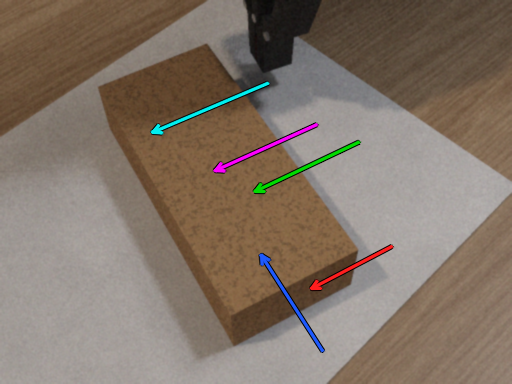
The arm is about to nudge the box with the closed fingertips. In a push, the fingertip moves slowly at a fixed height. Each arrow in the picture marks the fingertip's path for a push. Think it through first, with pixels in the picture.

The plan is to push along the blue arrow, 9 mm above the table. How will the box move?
Center of mass: (219, 181)
Path: (322, 350) to (261, 255)
The line of the push goes through the center of mass.
That leaves almost no lever to turn it.
Answer: It slides along with almost no turn.
